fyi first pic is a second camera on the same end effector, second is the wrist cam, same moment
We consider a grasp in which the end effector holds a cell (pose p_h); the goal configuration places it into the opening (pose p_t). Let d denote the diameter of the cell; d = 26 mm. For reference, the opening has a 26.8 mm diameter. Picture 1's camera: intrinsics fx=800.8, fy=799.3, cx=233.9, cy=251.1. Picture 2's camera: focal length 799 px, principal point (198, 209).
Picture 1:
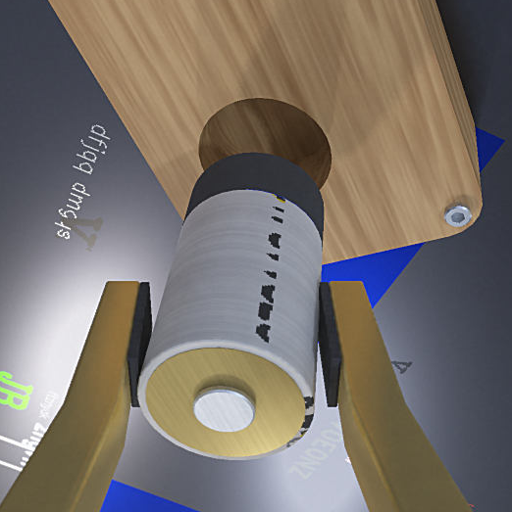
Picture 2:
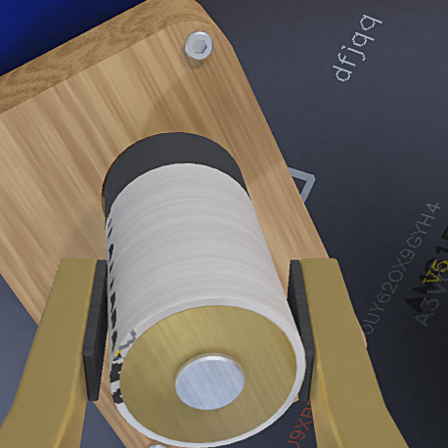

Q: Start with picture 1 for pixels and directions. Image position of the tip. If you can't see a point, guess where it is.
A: (256, 209)
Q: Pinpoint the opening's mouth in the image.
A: (264, 156)
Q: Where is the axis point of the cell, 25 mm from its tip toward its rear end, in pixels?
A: (243, 293)
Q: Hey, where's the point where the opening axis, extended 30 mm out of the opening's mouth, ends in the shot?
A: (239, 255)
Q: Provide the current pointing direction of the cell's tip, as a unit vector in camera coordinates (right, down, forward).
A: [0.12, -0.61, 0.78]
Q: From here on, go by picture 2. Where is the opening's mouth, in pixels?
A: (168, 195)
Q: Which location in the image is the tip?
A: (174, 195)
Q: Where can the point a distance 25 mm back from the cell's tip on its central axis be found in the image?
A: (189, 271)
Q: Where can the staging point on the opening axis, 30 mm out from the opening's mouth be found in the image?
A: (193, 272)
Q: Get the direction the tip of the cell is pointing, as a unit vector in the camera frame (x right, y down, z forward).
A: [-0.12, -0.49, 0.86]
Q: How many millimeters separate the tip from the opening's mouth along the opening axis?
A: 11 mm
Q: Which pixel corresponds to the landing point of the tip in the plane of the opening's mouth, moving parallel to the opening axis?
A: (167, 172)
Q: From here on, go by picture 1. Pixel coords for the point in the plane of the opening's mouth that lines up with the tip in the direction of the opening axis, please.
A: (264, 177)
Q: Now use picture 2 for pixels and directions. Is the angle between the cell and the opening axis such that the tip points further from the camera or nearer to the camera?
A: Nearer
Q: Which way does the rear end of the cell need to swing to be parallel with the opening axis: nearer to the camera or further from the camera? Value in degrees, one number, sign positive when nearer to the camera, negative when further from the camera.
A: 2
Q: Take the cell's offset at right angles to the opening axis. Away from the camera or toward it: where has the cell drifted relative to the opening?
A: Toward it
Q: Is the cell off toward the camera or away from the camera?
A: toward the camera
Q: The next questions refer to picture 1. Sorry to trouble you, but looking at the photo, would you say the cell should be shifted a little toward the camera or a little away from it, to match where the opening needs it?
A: toward
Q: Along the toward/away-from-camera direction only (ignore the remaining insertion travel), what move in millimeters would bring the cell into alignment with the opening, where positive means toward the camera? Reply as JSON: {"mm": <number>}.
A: {"mm": 5}
